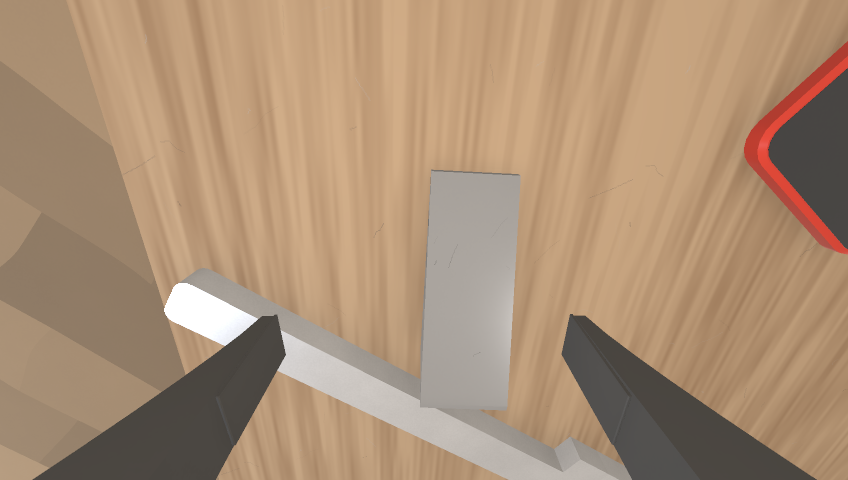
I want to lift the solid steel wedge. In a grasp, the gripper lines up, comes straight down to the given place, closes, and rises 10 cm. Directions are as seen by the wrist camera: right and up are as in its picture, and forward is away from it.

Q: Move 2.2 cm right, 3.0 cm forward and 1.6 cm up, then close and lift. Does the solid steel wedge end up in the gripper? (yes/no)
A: yes
